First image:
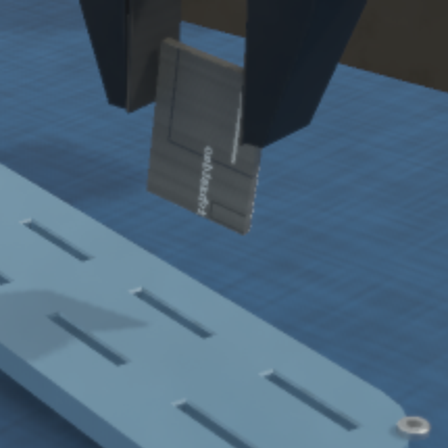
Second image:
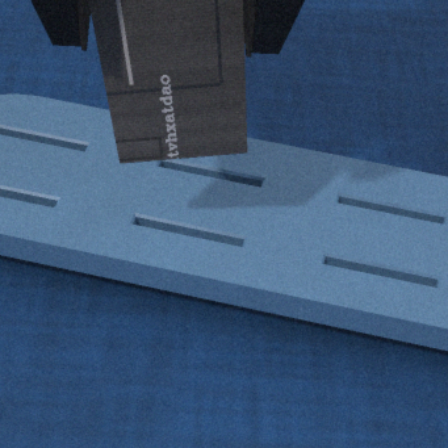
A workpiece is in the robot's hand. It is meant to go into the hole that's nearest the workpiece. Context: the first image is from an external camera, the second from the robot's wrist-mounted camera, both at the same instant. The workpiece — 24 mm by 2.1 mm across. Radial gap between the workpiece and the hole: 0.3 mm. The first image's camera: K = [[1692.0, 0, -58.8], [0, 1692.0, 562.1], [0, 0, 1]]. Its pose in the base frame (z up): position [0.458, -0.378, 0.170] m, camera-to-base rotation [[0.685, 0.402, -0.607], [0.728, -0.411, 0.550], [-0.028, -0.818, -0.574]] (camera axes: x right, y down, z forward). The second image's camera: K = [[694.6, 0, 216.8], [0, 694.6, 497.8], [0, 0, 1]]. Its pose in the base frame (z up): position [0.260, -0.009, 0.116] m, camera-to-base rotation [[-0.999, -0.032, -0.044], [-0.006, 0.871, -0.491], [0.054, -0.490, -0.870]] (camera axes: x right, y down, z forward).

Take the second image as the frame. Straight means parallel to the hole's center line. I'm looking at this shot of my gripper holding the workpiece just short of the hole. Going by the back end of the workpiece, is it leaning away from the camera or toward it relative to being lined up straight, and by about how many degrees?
Away from the camera, 4°

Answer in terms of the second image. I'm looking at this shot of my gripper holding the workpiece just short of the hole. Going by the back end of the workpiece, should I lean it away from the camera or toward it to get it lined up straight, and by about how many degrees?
Toward the camera, 4°

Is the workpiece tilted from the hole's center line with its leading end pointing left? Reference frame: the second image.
no

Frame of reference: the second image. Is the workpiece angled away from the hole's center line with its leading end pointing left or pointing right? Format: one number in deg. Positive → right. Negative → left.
7

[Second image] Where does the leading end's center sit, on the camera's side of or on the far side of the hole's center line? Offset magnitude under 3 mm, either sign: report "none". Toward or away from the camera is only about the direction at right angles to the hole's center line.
camera's side

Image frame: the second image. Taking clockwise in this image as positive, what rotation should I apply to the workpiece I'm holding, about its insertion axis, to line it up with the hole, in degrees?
+16°

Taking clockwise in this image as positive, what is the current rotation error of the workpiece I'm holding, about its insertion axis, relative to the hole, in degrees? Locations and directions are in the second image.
-16°
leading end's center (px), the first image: (196, 211)
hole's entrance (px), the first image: (171, 312)
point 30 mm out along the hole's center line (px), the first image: (179, 171)
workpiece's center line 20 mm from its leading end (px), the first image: (208, 118)
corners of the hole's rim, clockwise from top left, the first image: (131, 291), (141, 288), (214, 333), (203, 337)
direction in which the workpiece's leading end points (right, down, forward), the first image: [-0.01, 0.74, 0.68]
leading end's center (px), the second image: (183, 155)
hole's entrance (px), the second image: (188, 229)
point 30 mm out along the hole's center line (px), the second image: (191, 91)
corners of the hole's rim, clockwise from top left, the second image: (135, 214), (244, 237), (242, 245), (132, 222)
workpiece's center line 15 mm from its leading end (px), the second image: (174, 71)
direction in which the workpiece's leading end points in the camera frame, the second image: [0.06, 0.54, 0.84]
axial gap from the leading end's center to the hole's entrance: 0.0206 m
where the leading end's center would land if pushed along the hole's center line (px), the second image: (182, 244)
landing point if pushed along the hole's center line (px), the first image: (191, 306)

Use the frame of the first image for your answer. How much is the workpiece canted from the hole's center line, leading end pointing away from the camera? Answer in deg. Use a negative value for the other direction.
7

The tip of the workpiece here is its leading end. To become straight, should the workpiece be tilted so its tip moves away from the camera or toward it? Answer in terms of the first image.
It should be tilted so its tip moves toward the camera.
